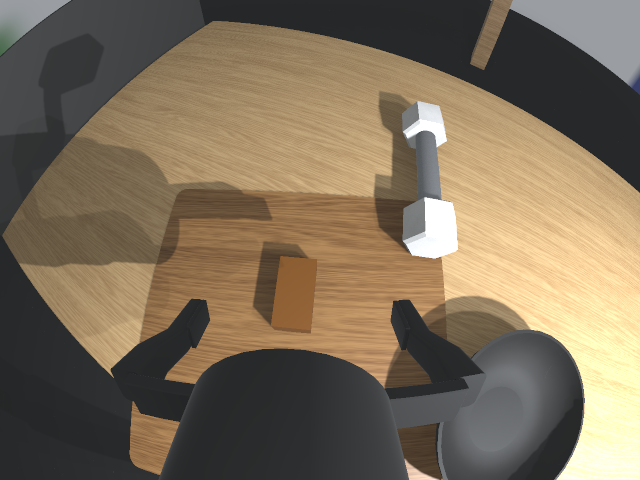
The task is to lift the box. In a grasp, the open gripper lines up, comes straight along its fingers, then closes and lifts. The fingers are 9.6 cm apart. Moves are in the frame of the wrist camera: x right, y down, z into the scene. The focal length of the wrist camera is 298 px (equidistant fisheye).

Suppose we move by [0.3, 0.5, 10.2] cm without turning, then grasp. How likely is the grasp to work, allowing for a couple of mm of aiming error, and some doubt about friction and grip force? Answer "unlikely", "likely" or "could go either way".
likely

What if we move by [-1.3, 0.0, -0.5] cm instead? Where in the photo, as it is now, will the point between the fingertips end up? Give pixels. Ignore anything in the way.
[271, 314]

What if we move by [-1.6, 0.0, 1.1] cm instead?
[271, 307]
